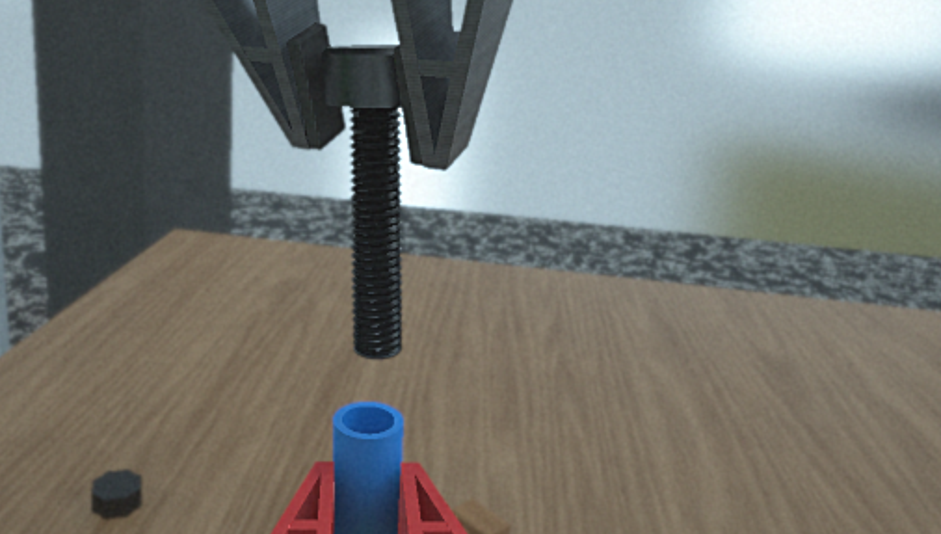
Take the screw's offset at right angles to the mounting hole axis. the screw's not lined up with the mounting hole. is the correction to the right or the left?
to the left
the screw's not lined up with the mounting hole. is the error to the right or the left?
to the right
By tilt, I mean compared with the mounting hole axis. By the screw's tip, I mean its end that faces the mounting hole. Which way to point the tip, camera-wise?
Away from the camera.
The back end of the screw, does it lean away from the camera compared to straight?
Yes
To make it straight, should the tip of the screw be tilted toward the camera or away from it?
The tip should be tilted 1.5° away from the camera.
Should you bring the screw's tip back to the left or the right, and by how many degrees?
The left, 2.1°
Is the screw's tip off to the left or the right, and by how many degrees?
The right, 2.1°
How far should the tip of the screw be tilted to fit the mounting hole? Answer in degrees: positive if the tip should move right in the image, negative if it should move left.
-2.1°
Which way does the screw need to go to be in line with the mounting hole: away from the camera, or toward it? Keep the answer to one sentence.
It needs to go toward the camera.
